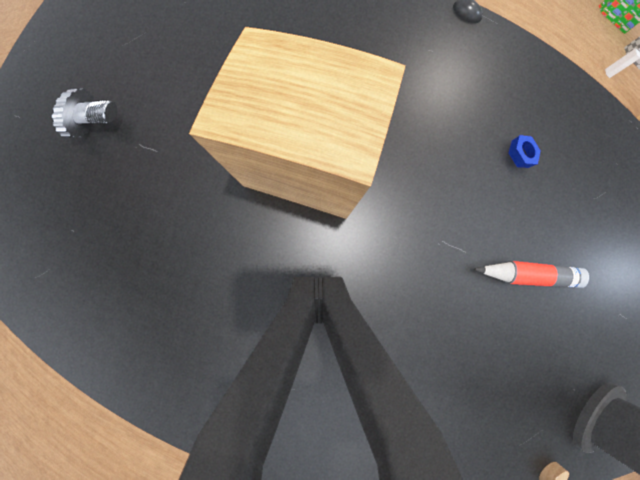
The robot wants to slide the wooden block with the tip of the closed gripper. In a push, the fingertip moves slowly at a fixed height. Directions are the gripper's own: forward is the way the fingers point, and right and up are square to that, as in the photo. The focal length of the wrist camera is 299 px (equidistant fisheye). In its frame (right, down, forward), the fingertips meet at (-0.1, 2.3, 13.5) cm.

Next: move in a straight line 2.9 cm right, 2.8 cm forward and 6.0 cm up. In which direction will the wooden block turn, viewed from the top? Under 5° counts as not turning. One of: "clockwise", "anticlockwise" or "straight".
anticlockwise

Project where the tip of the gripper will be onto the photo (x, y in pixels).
(377, 150)

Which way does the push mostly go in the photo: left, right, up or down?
up

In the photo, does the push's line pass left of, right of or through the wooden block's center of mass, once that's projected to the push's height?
Right of it
